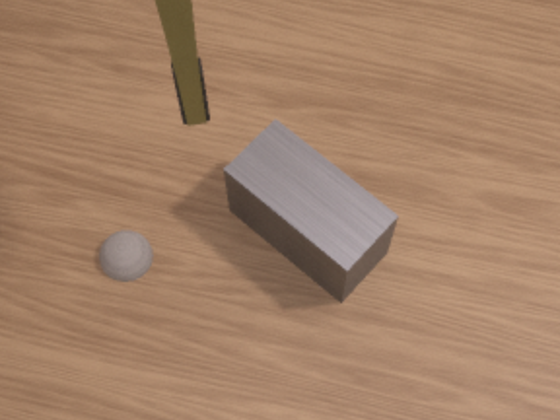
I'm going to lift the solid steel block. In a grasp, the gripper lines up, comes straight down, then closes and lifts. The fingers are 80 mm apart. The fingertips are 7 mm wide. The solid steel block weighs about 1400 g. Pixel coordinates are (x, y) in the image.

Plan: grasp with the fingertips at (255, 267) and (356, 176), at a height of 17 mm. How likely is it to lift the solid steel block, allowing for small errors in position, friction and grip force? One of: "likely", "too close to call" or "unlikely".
likely
